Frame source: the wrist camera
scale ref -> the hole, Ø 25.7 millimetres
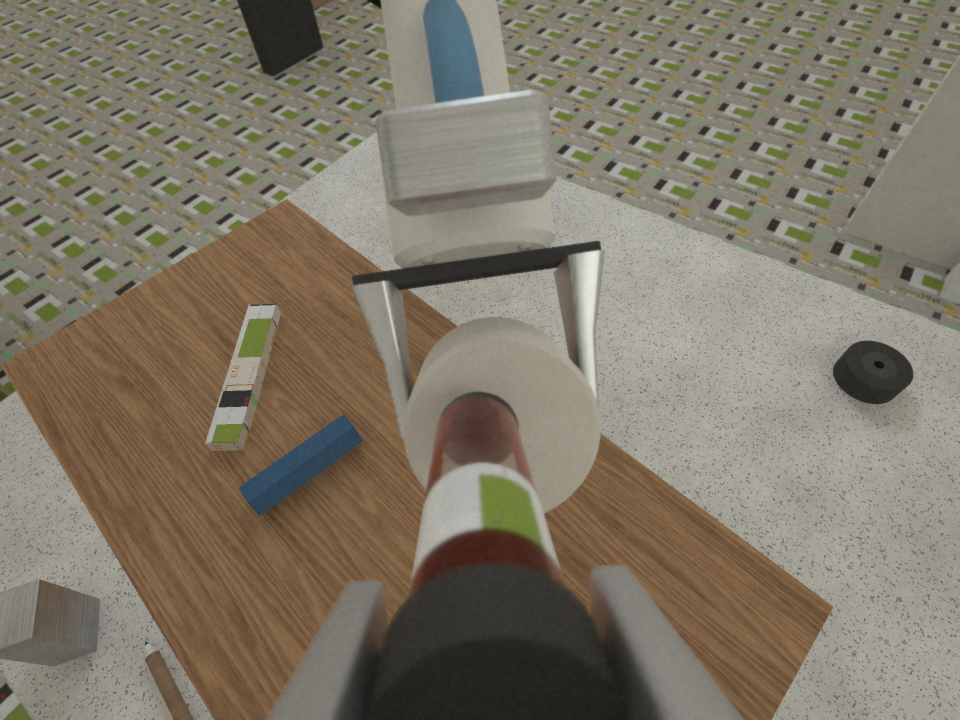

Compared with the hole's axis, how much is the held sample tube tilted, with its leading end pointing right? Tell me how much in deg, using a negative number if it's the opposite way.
0

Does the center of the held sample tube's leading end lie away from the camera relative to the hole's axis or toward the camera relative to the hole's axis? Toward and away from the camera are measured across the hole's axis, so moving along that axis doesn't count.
Toward

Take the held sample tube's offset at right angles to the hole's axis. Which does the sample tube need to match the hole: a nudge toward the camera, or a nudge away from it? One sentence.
It needs a nudge away from the camera.

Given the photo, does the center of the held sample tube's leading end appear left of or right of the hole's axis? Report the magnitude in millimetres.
Left, 0.5 mm

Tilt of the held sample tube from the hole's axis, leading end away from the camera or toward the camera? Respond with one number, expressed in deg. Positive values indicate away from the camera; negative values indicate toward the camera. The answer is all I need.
0
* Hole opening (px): [478, 431]
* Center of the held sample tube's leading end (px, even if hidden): [477, 435]
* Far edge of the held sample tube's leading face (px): [479, 469]
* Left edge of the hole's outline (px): [437, 433]
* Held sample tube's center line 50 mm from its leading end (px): [482, 521]
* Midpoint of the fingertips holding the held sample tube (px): [489, 623]
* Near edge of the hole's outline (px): [476, 391]
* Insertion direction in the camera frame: [-0.02, -0.20, 0.98]
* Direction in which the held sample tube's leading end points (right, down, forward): [-0.03, -0.20, 0.98]
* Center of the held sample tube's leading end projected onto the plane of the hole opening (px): [476, 422]
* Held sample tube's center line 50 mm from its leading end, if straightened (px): [481, 520]
